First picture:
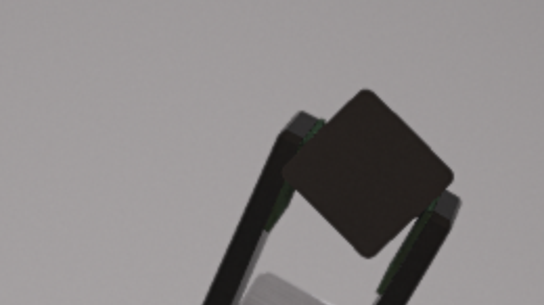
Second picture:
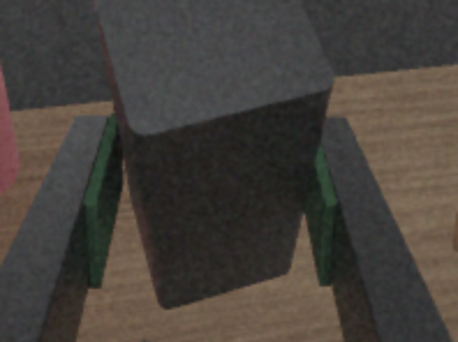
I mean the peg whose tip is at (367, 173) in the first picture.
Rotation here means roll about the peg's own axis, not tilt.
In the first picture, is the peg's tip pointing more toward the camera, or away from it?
toward
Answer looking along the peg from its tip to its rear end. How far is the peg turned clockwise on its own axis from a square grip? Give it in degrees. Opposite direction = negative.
+17
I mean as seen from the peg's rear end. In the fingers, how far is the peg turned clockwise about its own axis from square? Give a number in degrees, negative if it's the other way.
-17
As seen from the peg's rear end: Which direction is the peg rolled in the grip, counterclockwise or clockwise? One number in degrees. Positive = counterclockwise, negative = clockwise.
+17
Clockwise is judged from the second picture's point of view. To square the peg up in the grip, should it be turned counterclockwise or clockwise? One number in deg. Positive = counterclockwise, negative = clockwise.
-17
